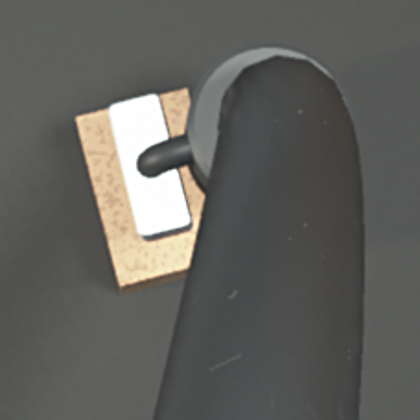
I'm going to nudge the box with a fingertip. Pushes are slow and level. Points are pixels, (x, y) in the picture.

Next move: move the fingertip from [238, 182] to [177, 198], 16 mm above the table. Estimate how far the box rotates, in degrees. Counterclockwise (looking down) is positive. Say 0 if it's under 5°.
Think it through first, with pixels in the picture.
In the picture, it goes mostly left.
The center of mass is at [152, 196]. Projected to the push's height, it's at [152, 202].
The push's line passes through the center of mass.
Pushing left, through the center of mass, slides it with almost no turn.
Answer: 0
